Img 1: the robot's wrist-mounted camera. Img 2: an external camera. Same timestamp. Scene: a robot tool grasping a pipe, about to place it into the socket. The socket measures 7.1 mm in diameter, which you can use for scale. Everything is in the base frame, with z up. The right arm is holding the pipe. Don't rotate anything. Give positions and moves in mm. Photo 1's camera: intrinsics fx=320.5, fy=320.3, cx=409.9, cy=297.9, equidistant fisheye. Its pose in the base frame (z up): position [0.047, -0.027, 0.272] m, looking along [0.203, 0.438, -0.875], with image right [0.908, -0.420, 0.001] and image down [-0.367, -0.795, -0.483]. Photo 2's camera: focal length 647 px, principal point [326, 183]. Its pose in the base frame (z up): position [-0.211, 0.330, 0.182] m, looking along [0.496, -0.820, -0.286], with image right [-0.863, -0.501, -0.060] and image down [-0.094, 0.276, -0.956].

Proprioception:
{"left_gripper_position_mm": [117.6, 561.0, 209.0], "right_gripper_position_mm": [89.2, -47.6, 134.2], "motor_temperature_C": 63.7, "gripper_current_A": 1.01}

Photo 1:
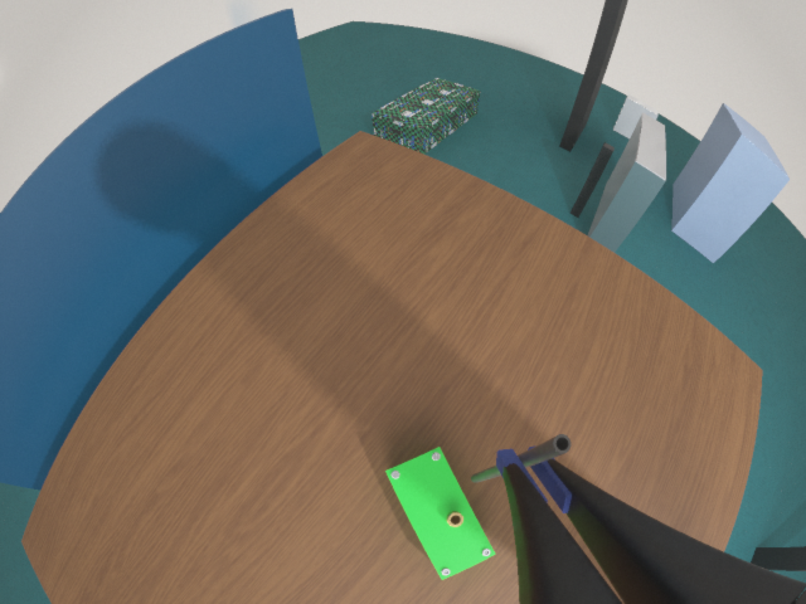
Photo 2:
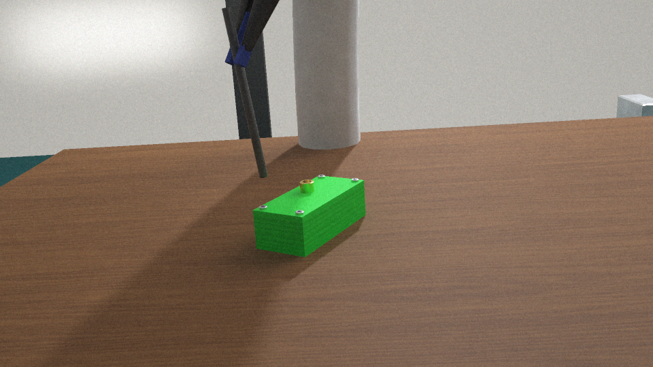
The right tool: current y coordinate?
-47.6

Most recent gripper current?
1.01 A
